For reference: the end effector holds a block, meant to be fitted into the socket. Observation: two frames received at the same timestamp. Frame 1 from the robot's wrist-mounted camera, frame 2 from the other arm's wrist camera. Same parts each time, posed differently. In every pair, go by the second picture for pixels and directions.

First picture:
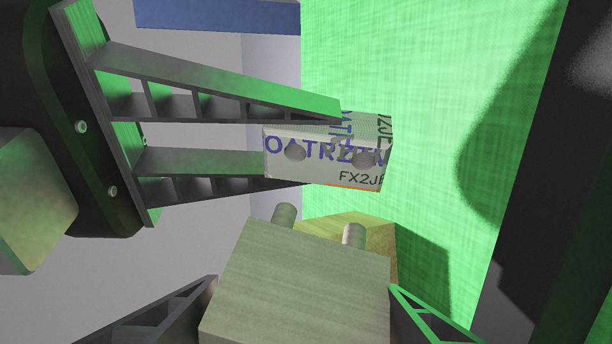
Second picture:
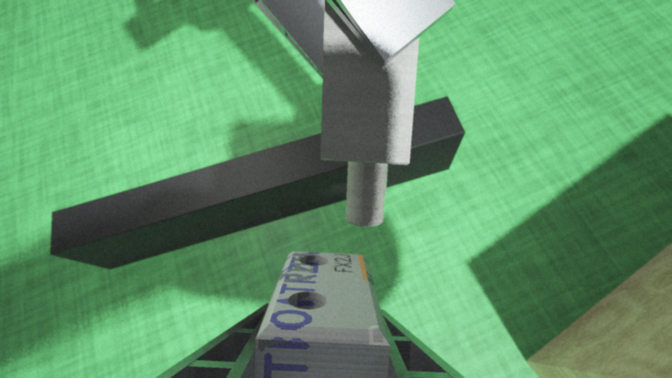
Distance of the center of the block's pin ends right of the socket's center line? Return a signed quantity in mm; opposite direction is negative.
+14.7
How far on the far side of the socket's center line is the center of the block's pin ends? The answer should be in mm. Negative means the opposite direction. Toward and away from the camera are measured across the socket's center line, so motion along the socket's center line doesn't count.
+0.7
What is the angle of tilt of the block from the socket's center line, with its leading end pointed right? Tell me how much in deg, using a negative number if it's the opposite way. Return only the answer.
+1
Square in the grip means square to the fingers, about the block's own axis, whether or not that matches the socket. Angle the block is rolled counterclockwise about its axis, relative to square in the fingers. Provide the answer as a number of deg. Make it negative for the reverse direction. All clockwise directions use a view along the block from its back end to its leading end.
-9

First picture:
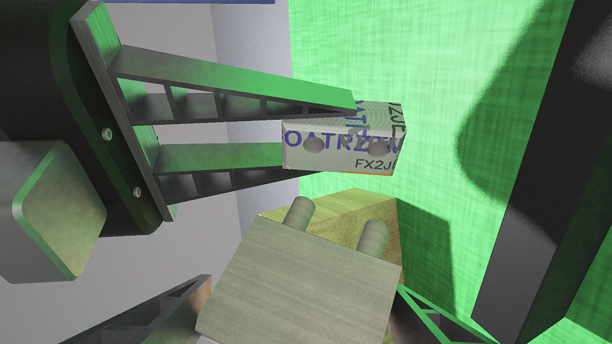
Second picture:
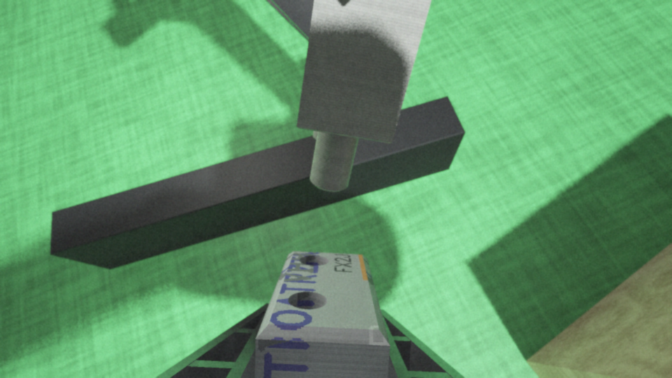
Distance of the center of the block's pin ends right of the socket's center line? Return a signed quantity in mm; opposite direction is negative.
+2.9
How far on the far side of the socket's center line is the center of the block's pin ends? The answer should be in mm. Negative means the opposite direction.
-2.4
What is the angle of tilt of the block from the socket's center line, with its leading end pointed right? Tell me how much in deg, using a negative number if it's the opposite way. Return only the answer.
-7
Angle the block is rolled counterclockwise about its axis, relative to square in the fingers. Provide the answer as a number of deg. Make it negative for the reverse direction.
+6

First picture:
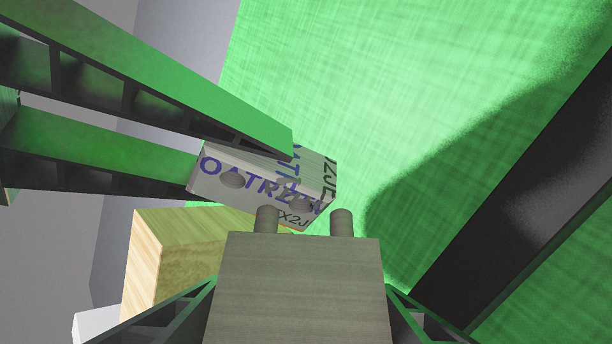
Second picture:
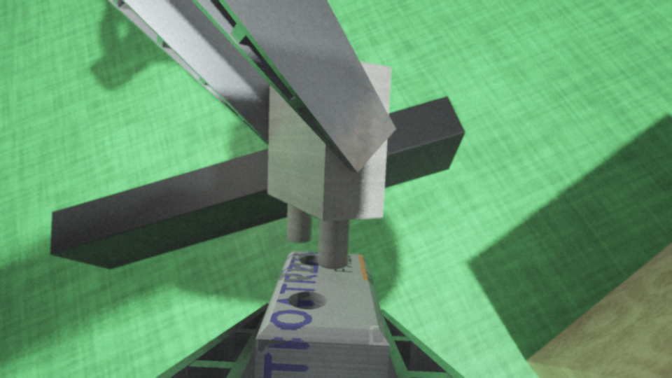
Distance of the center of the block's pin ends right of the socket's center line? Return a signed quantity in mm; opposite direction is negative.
+0.5
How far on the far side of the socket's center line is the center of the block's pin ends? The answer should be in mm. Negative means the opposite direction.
+15.8
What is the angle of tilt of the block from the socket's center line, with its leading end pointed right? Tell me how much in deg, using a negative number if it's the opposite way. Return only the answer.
+1
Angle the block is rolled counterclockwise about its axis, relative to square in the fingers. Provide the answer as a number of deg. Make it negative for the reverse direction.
0

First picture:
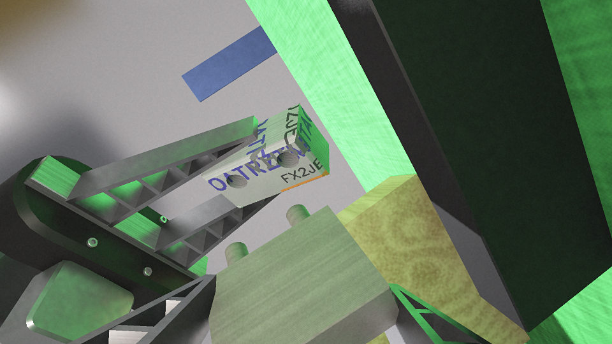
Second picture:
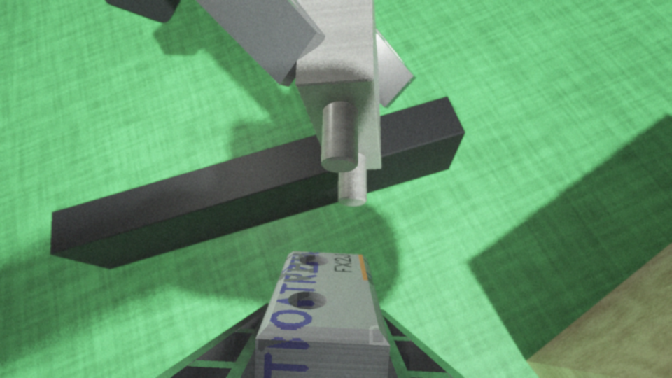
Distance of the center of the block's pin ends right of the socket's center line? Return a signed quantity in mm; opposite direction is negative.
+8.5
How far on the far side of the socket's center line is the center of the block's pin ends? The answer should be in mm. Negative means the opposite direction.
+0.3
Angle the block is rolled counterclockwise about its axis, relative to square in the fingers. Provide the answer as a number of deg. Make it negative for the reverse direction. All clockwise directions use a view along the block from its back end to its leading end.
+27

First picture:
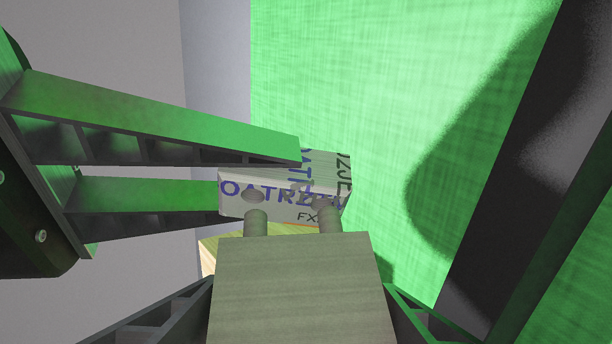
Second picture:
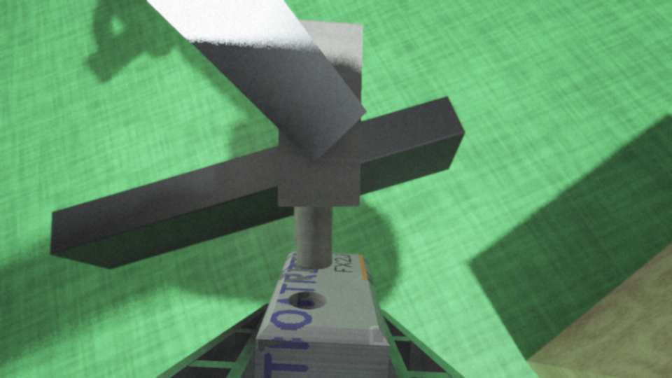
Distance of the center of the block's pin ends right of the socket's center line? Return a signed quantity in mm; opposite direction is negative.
-0.5
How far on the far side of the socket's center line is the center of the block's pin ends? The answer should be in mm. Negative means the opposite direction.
+2.2
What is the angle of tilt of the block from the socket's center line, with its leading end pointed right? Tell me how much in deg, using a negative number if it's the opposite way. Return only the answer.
+2
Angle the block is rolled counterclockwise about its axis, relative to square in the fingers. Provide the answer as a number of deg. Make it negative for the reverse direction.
0
